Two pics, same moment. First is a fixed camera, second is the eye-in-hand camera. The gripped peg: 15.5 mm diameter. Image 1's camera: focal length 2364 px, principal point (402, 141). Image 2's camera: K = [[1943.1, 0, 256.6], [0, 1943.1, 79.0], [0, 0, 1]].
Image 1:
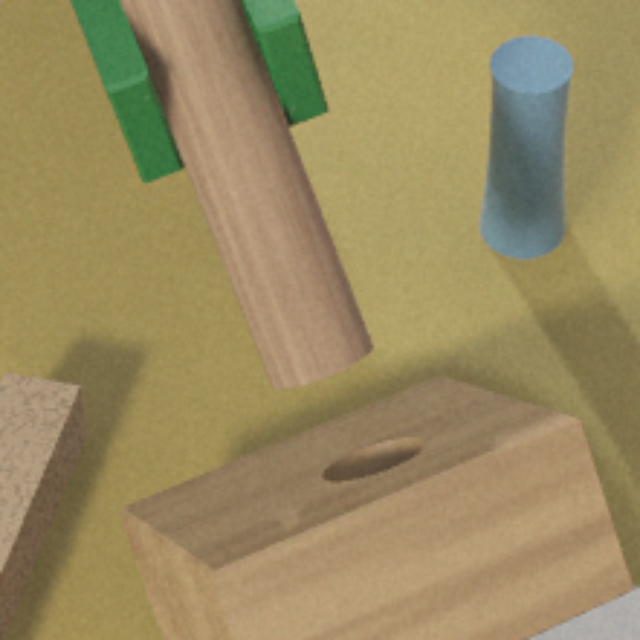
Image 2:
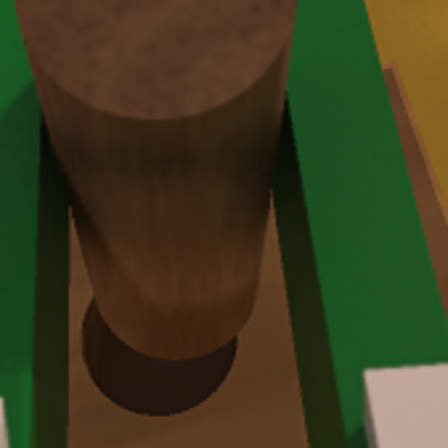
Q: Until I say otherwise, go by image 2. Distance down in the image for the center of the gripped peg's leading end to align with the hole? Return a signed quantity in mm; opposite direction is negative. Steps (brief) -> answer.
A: Tip at (176, 276), hole at (159, 337)
Gap along the axis ≈ 16.0 mm
Pushed straight in, it lands at (186, 308)
Its miss has a component of 28.7 px up in the image
Scale that way ≈ 9.95 px/mm
Offset = 28.7 / 9.95 = 2.9 mm
Answer: 2.9

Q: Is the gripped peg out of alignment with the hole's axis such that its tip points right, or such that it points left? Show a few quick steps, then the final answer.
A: Tip at (176, 276)
50 mm back along its center line: (165, 124)
If it were straight, that would be at (129, 129)
The difference has a component of 36.3 px right
At about 14.79 px/mm, that's 36.3 / 14.79 = 2.5 mm
Its tail end leans asin(2.5 / 50) = 3° that way, so its tip points left
Answer: left

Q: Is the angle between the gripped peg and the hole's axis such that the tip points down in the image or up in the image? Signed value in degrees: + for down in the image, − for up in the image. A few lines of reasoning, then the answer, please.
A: Tip at (176, 276)
50 mm back along its center line: (165, 124)
If it were straight, that would be at (129, 129)
The difference has a component of 5.7 px up in the image
At about 14.27 px/mm, that's 5.7 / 14.27 = 0.4 mm
Its tail end leans asin(0.4 / 50) = 0° that way
Answer: 0
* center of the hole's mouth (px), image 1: (374, 459)
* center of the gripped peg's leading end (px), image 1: (322, 365)
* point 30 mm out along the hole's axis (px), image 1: (308, 262)
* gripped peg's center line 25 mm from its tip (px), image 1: (258, 201)
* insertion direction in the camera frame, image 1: [0.30, 0.94, 0.14]
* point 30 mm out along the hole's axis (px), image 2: (133, 277)
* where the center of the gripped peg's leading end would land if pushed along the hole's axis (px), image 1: (357, 470)

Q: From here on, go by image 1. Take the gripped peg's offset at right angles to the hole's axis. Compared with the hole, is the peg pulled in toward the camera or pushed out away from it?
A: Pulled in

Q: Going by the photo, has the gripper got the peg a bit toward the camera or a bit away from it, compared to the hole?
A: A bit toward the camera, 2.8 mm.
